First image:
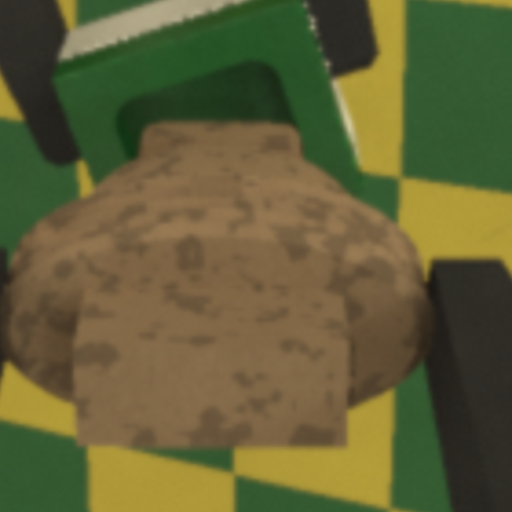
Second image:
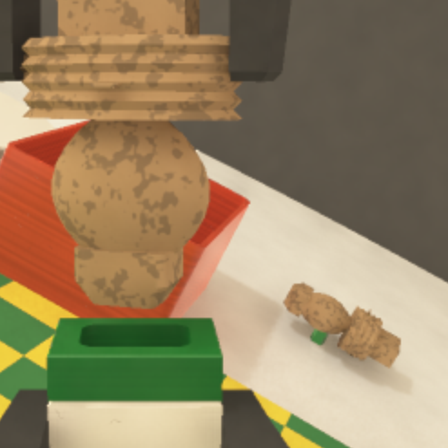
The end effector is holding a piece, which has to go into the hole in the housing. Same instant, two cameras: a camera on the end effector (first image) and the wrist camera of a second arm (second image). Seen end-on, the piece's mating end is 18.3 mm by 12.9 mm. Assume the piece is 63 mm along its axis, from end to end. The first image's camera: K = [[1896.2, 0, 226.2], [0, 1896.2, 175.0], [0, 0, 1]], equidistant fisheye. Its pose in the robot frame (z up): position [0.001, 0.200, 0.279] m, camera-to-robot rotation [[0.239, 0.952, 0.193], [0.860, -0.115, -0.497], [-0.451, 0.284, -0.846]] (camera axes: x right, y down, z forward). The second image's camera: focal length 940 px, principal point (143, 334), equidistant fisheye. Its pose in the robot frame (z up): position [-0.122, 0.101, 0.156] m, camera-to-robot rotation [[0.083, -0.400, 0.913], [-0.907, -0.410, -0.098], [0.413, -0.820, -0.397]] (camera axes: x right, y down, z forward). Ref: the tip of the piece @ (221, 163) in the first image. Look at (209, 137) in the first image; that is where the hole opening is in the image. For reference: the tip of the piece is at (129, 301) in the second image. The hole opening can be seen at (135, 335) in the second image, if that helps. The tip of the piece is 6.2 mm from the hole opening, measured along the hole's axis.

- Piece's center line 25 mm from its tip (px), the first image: (218, 240)
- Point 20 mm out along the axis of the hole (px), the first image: (206, 193)
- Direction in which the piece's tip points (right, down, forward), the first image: [0.01, -0.33, 0.94]
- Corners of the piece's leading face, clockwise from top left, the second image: (90, 304), (107, 293), (167, 298), (153, 309)
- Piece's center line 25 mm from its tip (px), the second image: (129, 169)
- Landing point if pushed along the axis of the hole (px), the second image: (129, 332)
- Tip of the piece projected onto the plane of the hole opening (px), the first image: (222, 146)
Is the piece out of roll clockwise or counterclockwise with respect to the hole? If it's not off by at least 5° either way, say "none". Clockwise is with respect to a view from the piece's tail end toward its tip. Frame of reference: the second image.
Clockwise
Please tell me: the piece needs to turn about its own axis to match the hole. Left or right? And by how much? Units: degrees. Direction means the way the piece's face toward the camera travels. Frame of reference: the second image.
Right, 19°
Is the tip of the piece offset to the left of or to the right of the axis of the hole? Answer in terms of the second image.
Left
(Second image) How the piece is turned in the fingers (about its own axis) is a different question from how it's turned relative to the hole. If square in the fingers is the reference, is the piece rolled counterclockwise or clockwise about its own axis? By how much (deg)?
Counterclockwise, 1°
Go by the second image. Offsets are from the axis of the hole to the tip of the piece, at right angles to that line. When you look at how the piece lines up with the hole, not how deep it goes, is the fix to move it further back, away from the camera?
No
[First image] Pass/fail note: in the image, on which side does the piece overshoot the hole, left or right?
Right
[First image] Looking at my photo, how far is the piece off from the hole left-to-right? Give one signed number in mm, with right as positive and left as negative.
+2 mm
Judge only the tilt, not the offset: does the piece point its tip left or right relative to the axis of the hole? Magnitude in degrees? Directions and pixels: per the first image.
0°
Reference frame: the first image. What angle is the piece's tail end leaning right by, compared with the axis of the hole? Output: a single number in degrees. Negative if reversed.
0
